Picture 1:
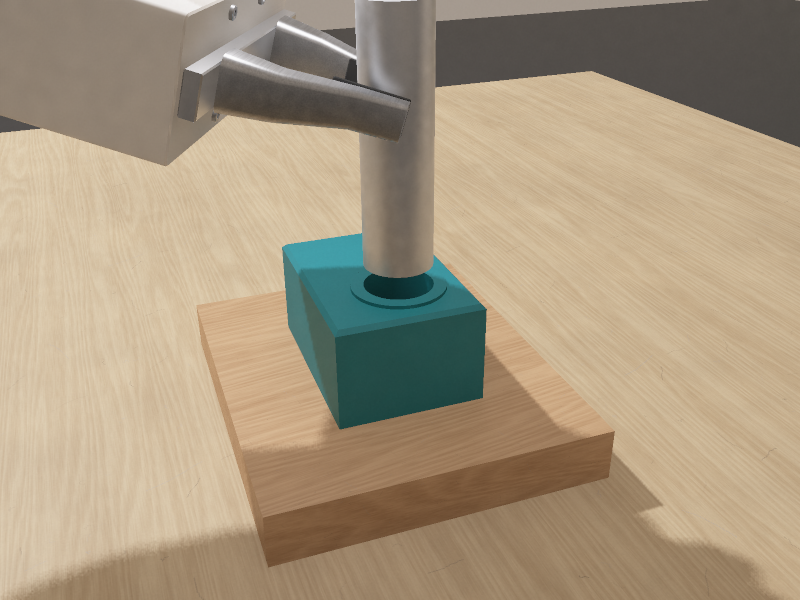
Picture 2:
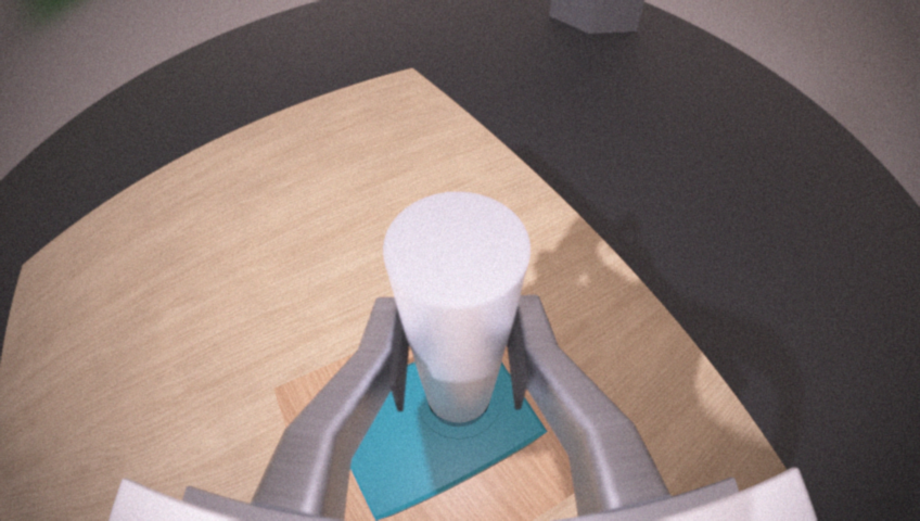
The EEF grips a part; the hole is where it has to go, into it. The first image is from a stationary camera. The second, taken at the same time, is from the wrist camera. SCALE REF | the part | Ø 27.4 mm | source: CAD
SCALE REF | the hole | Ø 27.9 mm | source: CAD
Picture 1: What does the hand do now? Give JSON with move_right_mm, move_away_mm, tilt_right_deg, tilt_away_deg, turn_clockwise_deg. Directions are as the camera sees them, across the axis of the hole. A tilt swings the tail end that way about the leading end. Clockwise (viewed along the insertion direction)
{"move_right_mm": 0.0, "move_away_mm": 0.1, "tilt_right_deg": 0, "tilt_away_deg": 0, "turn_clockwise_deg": 0}
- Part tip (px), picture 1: (398, 262)
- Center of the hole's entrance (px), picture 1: (398, 283)
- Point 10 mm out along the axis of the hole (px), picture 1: (398, 260)
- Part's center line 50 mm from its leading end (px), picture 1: (396, 137)
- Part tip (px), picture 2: (458, 391)
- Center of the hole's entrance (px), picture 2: (458, 396)
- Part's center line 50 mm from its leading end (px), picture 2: (458, 346)
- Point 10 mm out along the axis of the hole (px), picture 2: (458, 390)
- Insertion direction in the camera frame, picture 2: [0.00, 0.59, 0.81]
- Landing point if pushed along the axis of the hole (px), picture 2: (458, 396)
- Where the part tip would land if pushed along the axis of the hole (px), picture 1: (398, 283)
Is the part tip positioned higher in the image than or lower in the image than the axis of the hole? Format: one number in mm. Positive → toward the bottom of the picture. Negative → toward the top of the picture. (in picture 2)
0
